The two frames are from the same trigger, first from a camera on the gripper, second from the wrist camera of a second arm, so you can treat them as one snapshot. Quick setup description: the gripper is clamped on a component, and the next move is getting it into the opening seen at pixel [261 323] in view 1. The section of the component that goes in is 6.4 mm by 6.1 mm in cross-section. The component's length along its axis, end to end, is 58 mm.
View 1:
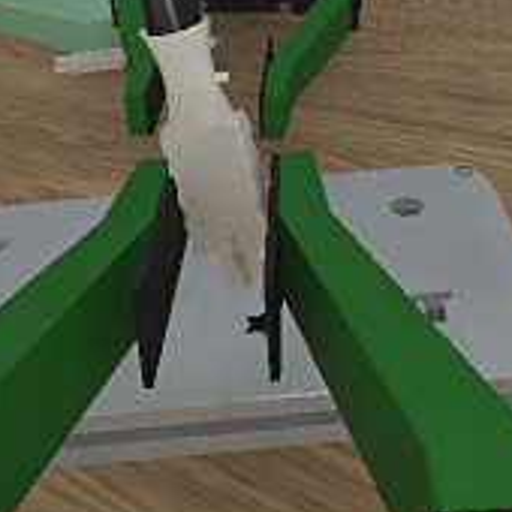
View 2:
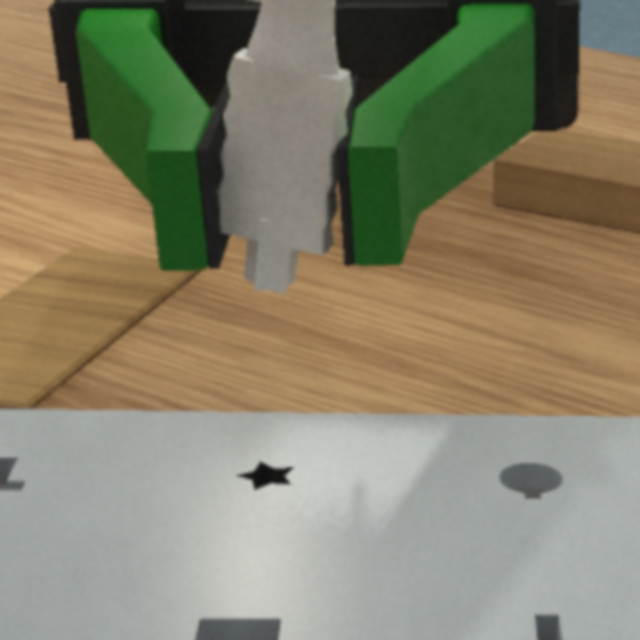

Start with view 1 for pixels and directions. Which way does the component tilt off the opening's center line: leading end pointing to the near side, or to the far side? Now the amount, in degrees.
2° to the near side
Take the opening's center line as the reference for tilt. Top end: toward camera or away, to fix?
toward
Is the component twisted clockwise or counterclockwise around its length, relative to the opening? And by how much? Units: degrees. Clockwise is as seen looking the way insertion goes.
12° clockwise
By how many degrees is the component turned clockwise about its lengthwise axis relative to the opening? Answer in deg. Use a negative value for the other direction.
12
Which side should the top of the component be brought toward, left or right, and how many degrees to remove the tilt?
Right, 7°
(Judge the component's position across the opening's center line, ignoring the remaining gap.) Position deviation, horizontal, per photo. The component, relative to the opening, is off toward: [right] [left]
Left
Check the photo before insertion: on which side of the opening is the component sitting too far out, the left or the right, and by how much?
The left, 1.6 mm
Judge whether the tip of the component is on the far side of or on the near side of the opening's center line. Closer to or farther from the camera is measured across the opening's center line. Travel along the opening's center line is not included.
Near side
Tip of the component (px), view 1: (245, 275)
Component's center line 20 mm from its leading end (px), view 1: (215, 168)
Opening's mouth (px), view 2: (267, 475)
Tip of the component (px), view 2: (269, 284)
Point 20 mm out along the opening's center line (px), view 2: (261, 327)
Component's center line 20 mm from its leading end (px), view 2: (285, 132)
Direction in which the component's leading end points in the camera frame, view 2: [-0.18, 0.88, 0.45]
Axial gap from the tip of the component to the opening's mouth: 20.1 mm
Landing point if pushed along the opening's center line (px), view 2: (274, 427)
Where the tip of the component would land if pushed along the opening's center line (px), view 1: (259, 376)
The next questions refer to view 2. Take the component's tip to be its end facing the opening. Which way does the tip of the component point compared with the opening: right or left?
Left
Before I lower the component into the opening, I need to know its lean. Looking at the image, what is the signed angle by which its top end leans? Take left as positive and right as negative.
-7°
